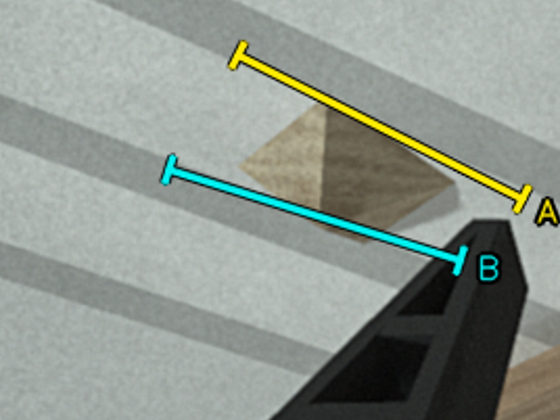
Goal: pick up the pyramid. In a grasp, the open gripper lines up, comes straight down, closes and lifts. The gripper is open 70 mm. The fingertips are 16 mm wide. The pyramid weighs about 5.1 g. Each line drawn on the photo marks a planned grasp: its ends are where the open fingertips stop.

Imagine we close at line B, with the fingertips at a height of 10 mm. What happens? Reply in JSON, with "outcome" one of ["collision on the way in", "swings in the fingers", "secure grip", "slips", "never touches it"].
{"outcome": "slips"}
